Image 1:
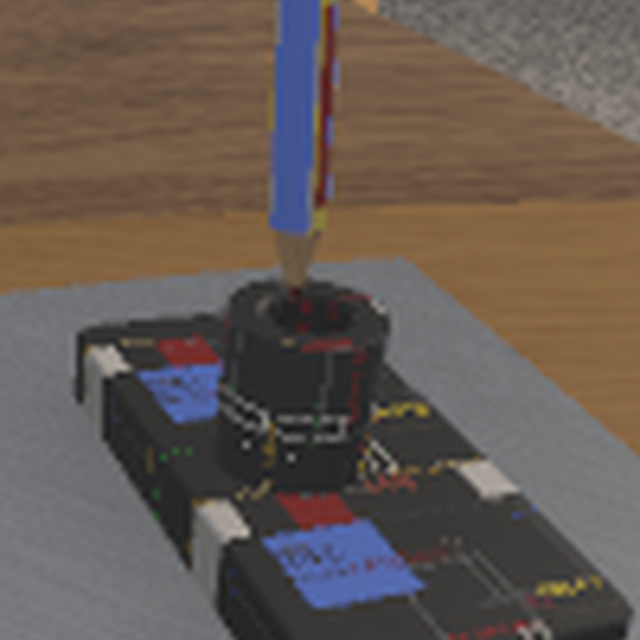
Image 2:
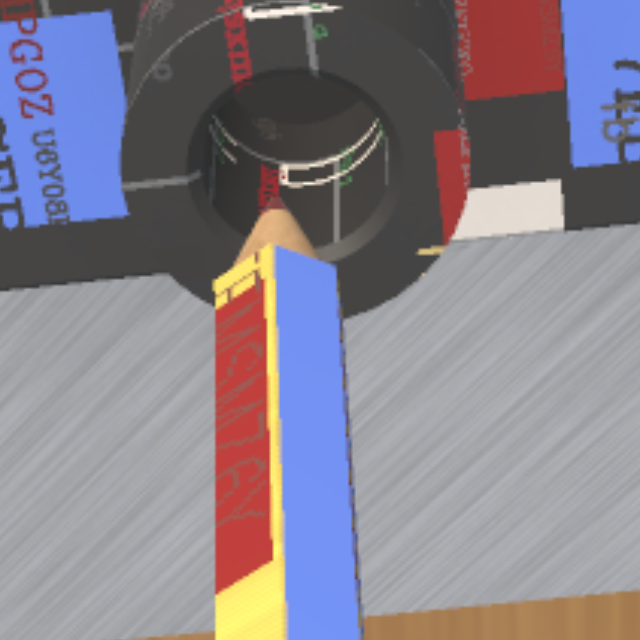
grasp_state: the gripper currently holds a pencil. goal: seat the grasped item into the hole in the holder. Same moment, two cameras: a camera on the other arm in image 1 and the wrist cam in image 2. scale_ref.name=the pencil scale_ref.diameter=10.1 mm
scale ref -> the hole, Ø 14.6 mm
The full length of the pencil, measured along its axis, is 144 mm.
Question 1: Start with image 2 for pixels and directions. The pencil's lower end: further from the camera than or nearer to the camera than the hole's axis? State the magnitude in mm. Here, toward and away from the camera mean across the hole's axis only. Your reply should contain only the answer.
further, 2.2 mm

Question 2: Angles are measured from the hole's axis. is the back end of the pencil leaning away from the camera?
yes

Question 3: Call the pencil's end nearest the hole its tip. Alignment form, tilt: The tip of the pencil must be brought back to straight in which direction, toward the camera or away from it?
The tip must be brought back 4° away from the camera.

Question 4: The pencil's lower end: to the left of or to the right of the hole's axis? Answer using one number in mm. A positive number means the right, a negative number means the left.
-1.4
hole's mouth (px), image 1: (308, 312)
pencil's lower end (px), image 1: (293, 301)
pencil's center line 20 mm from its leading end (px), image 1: (299, 188)
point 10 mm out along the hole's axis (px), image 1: (315, 255)
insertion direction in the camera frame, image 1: [-0.08, 0.81, 0.58]
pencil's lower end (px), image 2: (275, 202)
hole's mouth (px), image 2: (295, 169)
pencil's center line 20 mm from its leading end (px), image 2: (280, 347)
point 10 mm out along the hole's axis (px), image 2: (294, 229)
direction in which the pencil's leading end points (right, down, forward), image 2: [-0.03, -0.65, 0.76]
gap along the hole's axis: 1.2 mm
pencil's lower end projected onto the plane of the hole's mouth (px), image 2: (276, 195)
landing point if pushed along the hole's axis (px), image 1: (293, 308)

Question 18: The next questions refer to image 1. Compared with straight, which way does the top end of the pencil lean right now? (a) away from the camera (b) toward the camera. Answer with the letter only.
b

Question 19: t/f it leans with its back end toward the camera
true
